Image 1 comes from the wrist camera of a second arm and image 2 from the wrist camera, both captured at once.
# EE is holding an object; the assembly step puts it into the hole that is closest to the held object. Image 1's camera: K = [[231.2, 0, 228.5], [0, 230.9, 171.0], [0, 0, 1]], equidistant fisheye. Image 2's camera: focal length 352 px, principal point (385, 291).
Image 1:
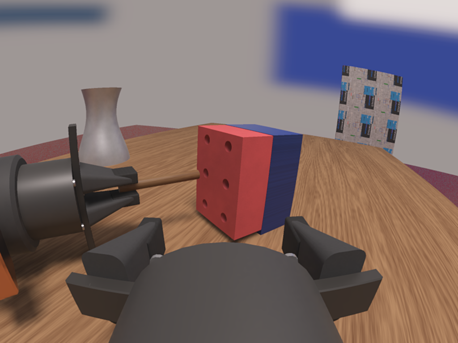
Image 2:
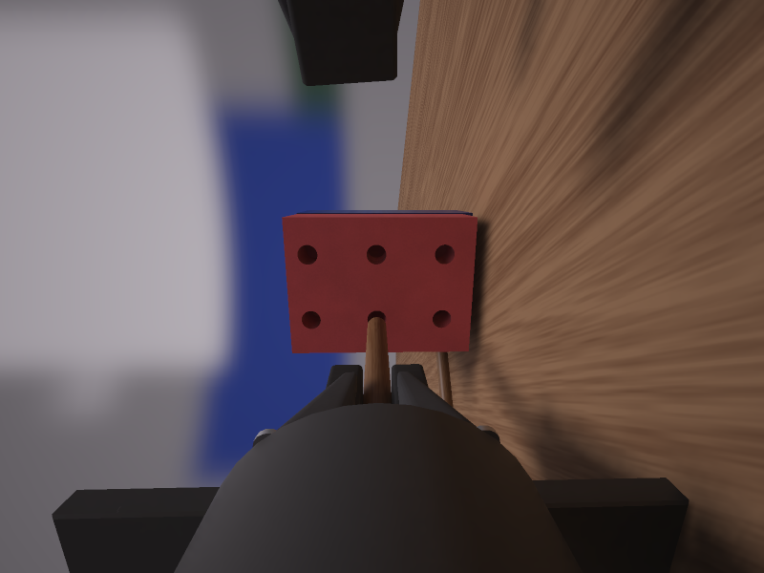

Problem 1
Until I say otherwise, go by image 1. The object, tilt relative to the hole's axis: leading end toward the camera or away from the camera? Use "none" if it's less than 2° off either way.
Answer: none
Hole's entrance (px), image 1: (205, 173)
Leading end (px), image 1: (197, 174)
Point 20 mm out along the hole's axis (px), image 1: (187, 176)
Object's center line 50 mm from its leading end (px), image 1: (146, 182)
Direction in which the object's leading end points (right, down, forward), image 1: [0.80, -0.14, 0.58]
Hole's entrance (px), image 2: (376, 319)
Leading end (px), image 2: (376, 325)
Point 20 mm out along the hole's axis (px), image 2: (376, 334)
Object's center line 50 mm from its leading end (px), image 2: (377, 378)
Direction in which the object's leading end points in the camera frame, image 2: [-0.03, -0.26, 0.96]
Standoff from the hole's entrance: 9.0 mm
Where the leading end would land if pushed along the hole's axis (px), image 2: (376, 319)
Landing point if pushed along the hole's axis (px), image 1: (205, 173)
